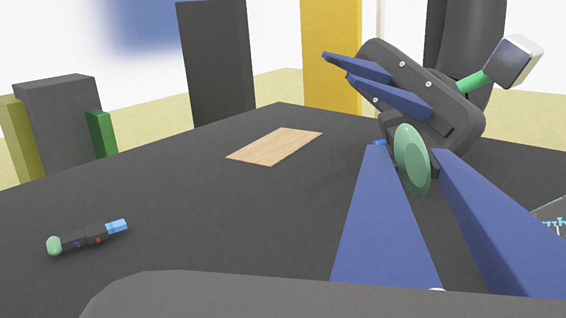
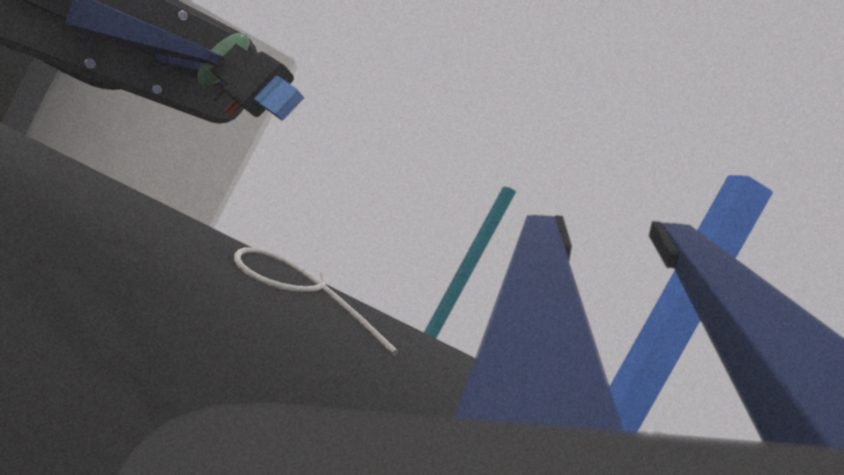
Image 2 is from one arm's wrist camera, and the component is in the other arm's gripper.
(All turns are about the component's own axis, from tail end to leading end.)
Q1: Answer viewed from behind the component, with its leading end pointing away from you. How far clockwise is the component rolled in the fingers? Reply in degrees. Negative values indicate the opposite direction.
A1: -21
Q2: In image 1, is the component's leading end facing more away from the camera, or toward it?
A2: Away
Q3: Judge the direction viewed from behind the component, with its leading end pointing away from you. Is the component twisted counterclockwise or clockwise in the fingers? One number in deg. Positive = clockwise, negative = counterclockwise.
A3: -21
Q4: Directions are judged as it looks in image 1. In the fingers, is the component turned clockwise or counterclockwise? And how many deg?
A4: Counterclockwise, 21 degrees
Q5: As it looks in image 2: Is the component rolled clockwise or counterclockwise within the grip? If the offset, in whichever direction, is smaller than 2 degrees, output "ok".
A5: Clockwise
